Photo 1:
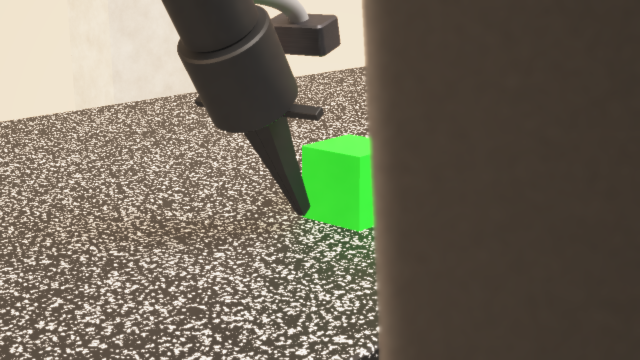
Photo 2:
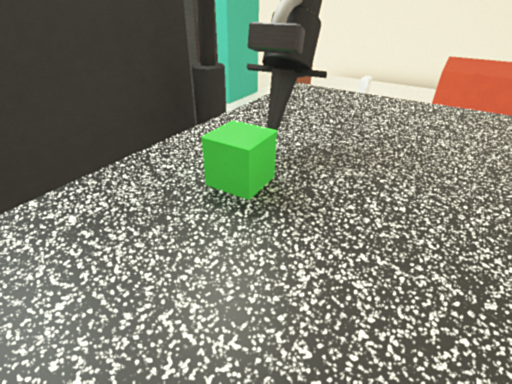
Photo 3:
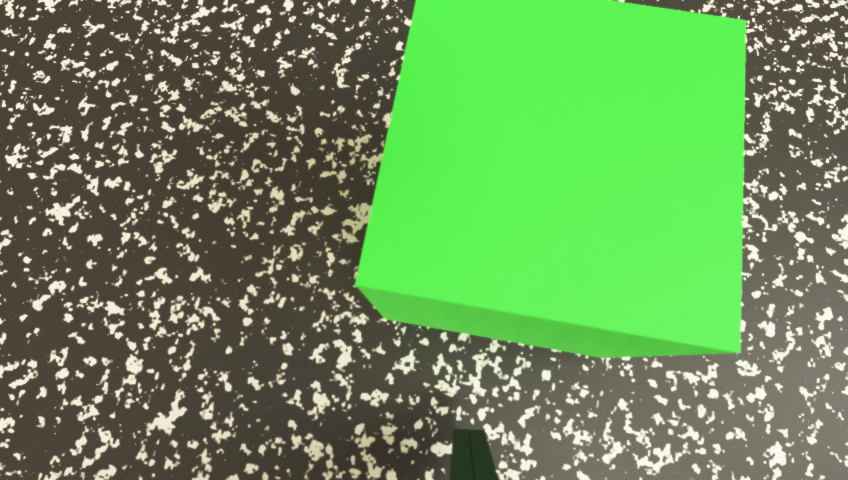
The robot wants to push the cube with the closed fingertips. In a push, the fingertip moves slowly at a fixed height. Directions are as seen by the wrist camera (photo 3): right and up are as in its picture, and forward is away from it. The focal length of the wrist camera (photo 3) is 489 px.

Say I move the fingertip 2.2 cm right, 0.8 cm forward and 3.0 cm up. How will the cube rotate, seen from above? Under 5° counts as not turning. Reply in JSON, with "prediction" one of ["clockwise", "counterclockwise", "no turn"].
{"prediction": "counterclockwise"}

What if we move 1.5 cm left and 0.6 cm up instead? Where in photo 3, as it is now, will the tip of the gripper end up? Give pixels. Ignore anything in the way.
(401, 416)
